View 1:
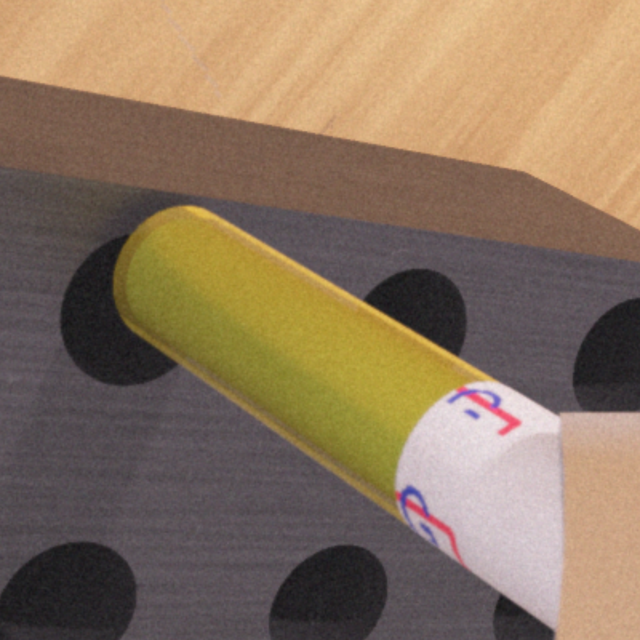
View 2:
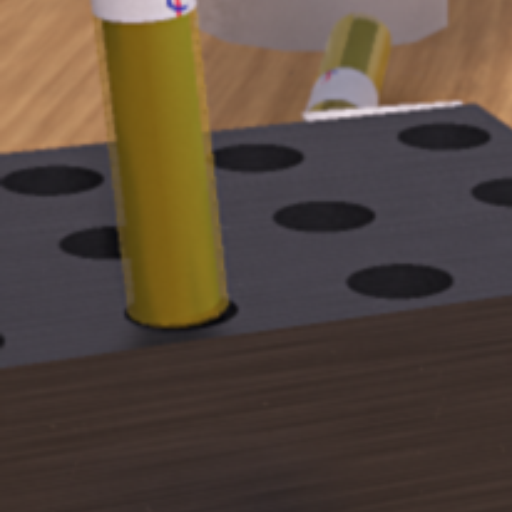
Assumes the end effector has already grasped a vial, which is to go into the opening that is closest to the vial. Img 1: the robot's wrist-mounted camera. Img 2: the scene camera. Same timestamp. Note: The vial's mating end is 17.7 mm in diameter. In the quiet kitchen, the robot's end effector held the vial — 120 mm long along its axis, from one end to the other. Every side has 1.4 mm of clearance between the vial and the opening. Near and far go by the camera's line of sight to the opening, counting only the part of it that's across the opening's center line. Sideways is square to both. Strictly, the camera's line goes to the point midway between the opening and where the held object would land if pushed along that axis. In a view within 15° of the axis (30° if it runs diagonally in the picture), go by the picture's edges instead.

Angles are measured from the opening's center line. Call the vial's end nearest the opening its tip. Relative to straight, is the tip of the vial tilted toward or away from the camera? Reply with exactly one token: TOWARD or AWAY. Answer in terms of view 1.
TOWARD

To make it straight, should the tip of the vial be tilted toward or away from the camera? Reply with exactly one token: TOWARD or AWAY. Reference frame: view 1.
AWAY

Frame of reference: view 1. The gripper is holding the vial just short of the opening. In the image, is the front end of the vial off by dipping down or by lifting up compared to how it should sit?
down

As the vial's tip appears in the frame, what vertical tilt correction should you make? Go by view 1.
Tip tilted up

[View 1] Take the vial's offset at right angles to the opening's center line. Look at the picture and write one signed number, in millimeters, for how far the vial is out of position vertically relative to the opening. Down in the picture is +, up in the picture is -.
-6.6 mm

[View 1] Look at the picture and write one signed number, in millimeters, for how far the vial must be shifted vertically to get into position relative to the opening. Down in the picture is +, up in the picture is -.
+6.6 mm

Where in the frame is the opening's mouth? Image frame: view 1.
(136, 310)

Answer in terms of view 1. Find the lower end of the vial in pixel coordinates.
(172, 272)

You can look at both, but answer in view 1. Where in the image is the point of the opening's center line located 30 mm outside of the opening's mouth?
(250, 401)

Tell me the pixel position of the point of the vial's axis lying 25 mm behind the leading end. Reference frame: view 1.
(282, 343)

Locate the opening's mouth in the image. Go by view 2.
(181, 311)

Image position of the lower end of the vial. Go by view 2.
(178, 311)

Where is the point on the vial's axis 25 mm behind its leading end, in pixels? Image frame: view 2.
(164, 185)

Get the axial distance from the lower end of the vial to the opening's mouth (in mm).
2.4

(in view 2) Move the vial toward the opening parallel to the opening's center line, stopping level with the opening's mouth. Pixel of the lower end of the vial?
(179, 323)

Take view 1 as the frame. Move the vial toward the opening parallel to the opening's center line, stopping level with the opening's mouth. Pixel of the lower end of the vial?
(163, 265)
